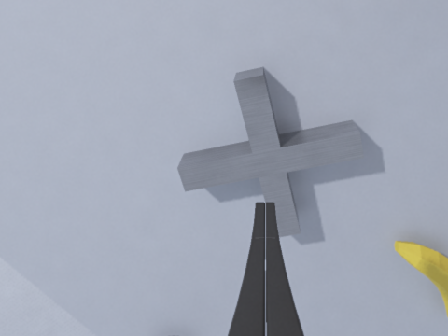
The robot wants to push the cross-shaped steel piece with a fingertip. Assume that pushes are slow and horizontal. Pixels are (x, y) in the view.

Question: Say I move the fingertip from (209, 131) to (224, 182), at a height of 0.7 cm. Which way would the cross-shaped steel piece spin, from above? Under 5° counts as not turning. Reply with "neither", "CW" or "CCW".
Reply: CCW
